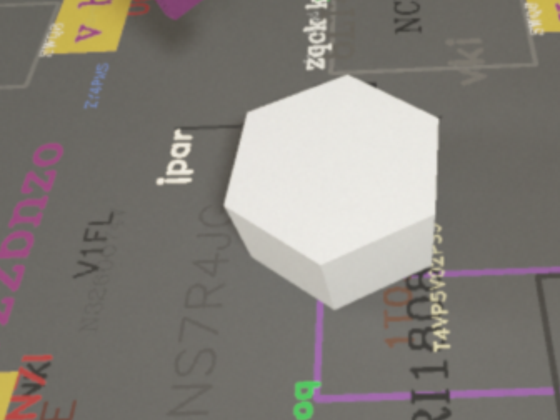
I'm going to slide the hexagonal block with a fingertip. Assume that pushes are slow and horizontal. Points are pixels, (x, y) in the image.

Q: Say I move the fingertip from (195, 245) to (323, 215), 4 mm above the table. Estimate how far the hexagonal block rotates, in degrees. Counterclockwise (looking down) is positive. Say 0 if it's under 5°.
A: 0
